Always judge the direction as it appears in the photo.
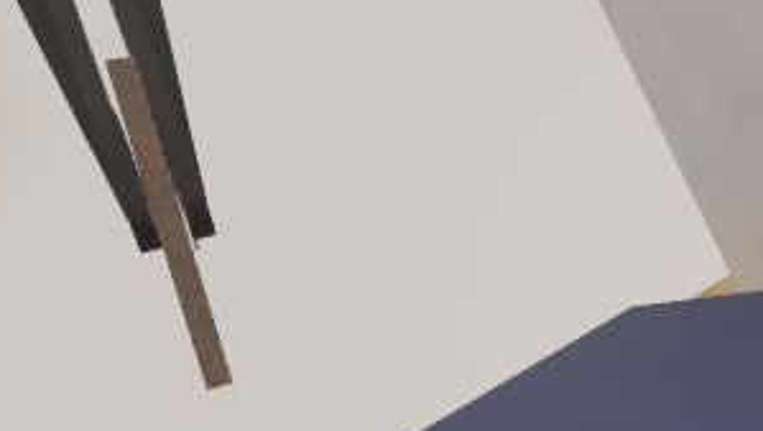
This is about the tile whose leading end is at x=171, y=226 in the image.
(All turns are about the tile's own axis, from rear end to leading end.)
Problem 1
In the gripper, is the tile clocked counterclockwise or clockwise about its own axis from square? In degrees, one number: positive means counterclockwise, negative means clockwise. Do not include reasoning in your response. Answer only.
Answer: -3
